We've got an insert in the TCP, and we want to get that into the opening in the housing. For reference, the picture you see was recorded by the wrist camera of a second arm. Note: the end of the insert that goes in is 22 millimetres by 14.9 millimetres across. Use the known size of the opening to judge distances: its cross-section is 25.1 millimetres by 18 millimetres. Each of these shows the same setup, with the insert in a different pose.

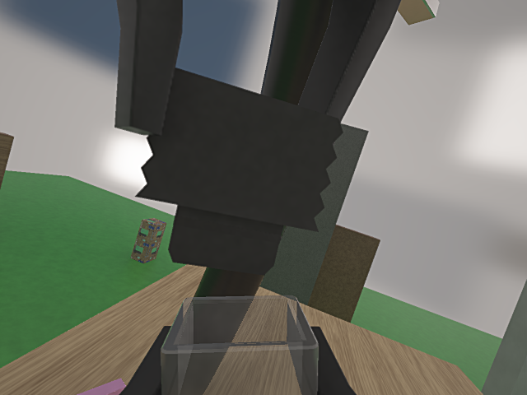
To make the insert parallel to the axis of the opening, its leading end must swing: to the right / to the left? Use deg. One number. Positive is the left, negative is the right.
-12.5
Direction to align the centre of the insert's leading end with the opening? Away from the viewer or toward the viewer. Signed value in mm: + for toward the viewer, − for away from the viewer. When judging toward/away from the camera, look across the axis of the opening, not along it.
1

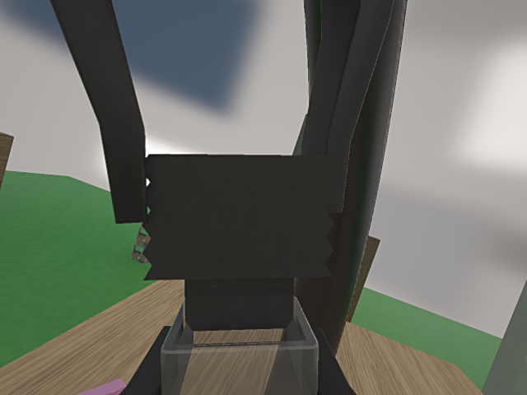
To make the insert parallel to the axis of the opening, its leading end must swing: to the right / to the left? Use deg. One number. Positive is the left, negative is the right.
0.1
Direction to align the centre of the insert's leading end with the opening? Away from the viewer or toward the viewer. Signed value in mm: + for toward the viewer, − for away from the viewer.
0

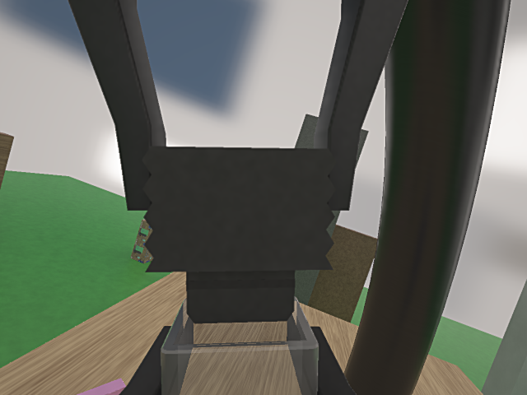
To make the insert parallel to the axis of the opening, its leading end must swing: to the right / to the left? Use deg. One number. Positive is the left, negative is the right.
0.0
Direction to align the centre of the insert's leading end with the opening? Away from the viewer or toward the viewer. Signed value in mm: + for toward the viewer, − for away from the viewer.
0
